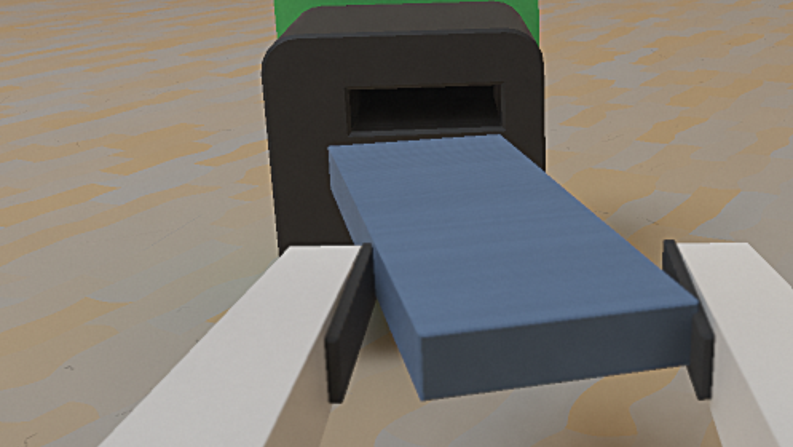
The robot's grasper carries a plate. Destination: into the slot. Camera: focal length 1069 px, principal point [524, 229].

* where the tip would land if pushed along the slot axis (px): [419, 112]
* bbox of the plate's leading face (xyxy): [327, 134, 499, 188]
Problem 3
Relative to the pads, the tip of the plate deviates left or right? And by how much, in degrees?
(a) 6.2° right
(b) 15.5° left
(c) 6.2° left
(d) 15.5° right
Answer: b
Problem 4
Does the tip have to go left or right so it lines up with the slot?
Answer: right
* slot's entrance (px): [426, 109]
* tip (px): [416, 160]
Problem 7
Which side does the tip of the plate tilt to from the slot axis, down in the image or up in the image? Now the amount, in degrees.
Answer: down, 0.6°
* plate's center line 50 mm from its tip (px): [509, 280]
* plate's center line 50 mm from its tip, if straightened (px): [407, 292]
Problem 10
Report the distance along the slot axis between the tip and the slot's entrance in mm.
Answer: Hard to tell when looking along the axis: about 26 to 45 mm. A look from the side would settle it.
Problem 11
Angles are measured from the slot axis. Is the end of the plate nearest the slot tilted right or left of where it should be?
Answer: left
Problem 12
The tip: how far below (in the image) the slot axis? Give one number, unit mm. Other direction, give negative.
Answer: 0.5
